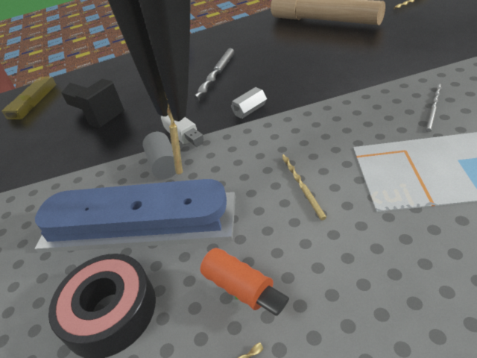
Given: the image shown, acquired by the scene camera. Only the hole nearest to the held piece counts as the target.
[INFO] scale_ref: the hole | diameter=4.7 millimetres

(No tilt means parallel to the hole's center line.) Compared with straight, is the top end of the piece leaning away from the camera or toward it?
Away
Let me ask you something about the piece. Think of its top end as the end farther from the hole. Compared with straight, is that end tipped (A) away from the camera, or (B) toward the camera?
A
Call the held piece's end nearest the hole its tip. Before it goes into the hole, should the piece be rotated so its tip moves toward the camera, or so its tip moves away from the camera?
It should be rotated so its tip moves away from the camera.
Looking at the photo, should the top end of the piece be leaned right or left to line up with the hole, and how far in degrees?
Left, 10°
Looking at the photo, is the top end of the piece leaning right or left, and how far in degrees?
Right, 10°
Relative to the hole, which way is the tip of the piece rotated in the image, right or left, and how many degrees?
Left, 10 degrees
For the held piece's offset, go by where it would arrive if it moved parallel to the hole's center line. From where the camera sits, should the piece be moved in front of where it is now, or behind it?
behind
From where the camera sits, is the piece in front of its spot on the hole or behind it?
in front
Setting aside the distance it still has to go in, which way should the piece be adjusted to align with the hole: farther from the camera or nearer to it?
Farther
